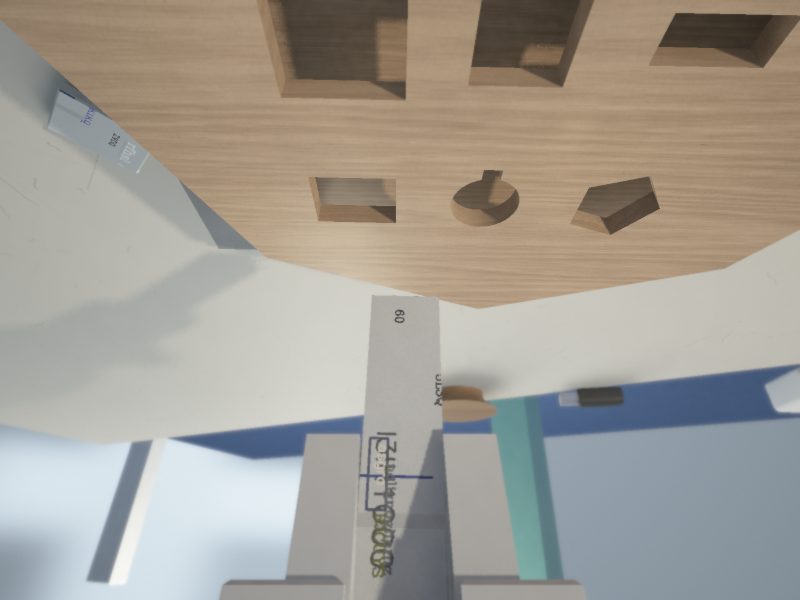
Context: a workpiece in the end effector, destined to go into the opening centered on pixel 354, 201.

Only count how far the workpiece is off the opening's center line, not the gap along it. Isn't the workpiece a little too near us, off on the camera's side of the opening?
No
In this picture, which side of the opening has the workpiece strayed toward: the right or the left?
It has strayed toward the right.
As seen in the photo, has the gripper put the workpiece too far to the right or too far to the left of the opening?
It has put it too far to the right.
